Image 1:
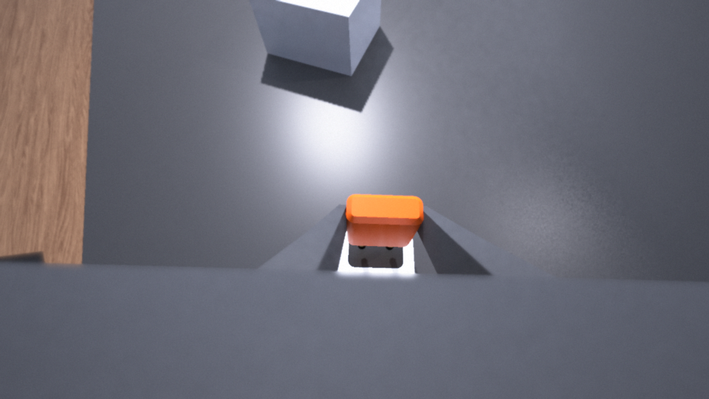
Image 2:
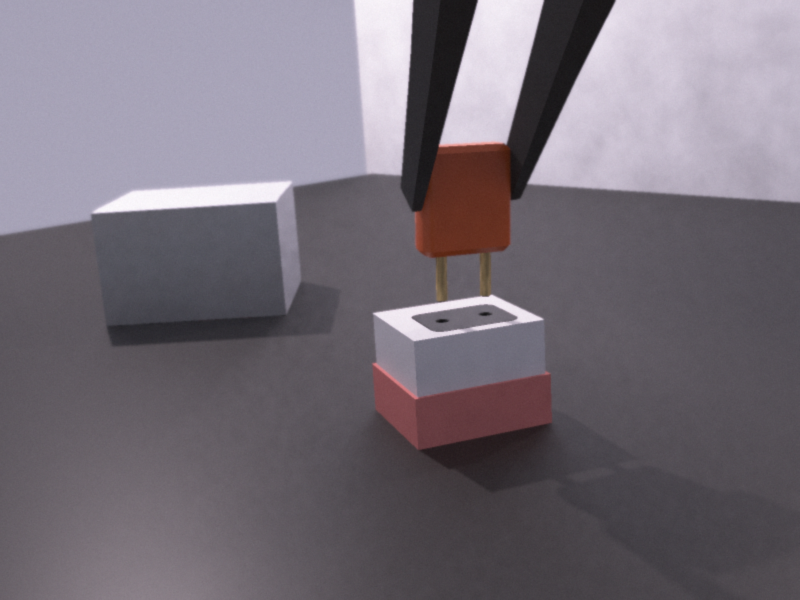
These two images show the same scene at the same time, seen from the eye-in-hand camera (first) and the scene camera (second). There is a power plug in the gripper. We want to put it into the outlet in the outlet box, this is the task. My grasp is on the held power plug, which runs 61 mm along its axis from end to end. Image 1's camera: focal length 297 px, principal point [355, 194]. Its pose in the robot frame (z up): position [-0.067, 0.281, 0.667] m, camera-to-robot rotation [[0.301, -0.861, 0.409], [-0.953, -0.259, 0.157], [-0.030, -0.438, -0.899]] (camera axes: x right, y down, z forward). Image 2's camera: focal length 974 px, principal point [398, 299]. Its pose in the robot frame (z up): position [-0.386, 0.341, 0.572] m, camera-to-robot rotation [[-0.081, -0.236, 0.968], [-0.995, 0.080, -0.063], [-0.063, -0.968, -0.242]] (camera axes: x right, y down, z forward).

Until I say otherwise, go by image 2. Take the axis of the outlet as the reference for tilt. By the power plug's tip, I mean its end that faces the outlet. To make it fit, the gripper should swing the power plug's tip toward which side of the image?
Right
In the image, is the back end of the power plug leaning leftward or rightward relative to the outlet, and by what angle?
Rightward, 2°
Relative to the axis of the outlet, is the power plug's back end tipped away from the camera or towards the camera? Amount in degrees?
1° away
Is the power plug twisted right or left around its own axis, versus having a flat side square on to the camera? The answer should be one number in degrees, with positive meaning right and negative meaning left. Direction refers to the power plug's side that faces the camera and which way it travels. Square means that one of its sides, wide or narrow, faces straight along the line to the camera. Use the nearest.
24
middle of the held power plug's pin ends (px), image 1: [376, 244]
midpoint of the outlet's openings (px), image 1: [375, 246]
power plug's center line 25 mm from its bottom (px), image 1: [379, 231]
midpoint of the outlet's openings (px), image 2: [463, 317]
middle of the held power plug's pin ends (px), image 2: [463, 298]
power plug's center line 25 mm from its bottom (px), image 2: [463, 237]
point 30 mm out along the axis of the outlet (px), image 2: [460, 244]
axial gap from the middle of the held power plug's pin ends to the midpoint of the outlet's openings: 8.0 mm
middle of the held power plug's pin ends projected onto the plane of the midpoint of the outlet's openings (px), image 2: [464, 318]
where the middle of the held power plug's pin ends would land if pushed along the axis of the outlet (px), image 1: [375, 247]
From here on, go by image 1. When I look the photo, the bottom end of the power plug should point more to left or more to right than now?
right
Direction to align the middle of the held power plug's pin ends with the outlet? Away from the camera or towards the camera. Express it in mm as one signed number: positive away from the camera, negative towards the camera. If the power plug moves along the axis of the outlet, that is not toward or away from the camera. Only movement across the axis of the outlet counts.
1.0
